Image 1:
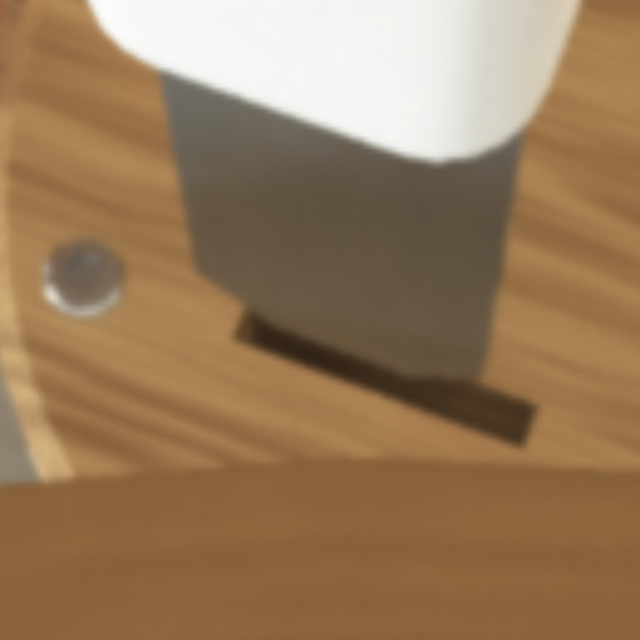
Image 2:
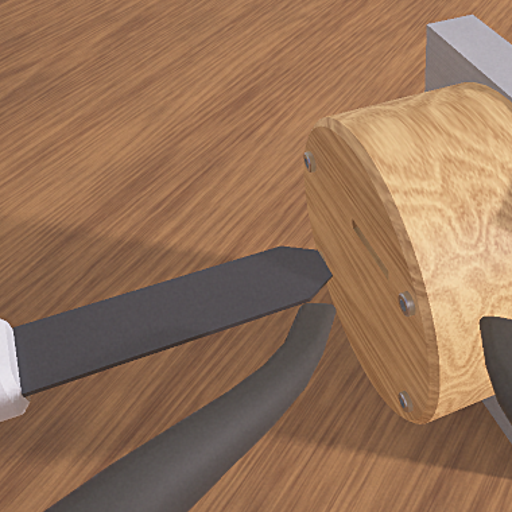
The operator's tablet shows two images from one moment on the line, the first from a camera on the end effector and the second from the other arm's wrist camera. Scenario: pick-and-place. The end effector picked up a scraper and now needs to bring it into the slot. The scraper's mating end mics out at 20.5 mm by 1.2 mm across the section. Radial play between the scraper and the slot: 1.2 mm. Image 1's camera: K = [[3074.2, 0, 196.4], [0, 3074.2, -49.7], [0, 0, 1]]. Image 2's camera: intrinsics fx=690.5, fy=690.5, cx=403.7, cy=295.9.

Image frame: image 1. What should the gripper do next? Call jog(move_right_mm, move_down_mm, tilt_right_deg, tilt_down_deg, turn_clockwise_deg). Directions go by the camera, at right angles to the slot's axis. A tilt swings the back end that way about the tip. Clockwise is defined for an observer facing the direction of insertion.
jog(3.1, -1.3, 0, 0, 0)
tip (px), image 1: (341, 346)
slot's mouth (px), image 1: (384, 372)
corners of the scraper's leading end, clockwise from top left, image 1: (275, 317), (411, 368), (408, 376), (272, 325)
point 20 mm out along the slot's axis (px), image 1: (386, 302)
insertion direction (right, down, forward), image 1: [0.05, 0.36, 0.93]
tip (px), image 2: (325, 262)
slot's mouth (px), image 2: (369, 248)
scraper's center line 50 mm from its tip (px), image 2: (119, 328)
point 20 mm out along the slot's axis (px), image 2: (297, 272)
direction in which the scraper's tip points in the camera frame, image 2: [0.90, -0.31, 0.31]
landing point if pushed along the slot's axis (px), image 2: (373, 247)
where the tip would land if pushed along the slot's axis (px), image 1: (342, 390)
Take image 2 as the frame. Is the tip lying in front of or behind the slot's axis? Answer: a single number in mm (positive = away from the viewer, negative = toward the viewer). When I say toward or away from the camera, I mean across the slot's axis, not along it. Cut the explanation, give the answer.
-3
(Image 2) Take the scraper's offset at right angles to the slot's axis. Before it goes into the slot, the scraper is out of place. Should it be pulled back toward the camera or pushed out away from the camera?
Pushed out
